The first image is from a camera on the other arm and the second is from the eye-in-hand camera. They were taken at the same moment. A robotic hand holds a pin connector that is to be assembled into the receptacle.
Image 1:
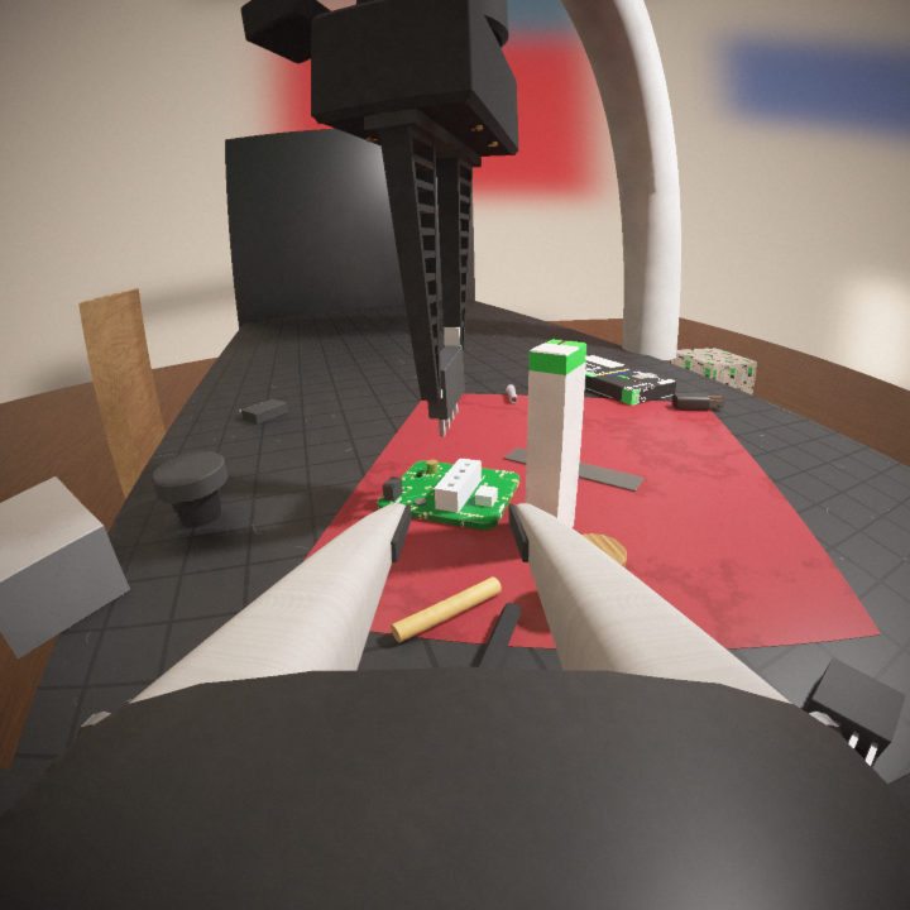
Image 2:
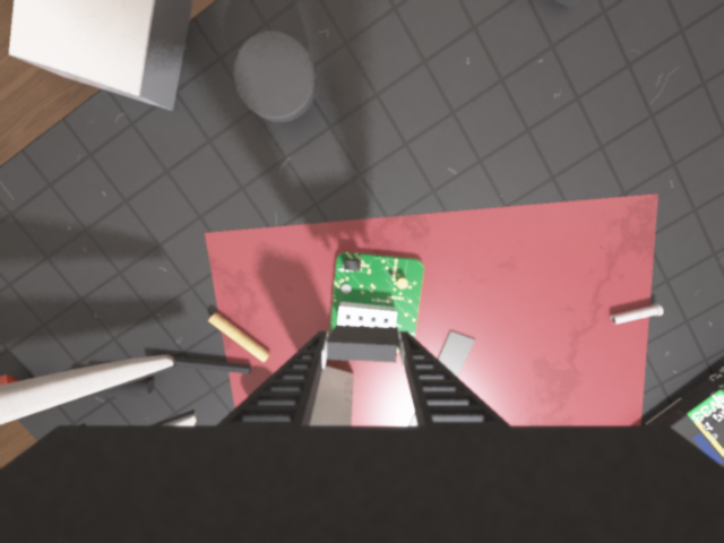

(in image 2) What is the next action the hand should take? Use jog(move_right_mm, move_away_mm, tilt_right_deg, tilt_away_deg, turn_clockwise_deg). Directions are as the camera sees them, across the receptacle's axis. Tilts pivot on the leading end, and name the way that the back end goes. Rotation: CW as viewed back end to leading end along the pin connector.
jog(-1.0, 4.2, 7, 0, 6)
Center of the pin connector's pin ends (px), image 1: [449, 423]
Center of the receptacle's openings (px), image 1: [458, 473]
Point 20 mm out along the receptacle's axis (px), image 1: [457, 437]
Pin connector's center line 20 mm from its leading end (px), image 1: [446, 386]
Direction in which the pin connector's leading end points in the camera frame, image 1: [0.05, 0.86, 0.51]
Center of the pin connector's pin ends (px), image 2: [369, 326]
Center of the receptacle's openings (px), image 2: [367, 318]
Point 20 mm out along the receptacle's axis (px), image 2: [367, 329]
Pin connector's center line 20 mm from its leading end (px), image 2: [364, 340]
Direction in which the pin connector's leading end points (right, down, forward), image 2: [0.12, -0.21, 0.97]
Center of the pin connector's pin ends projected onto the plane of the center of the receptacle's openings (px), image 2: [368, 312]
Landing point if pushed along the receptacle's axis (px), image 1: [451, 472]
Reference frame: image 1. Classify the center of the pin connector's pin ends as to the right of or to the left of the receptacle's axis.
Left
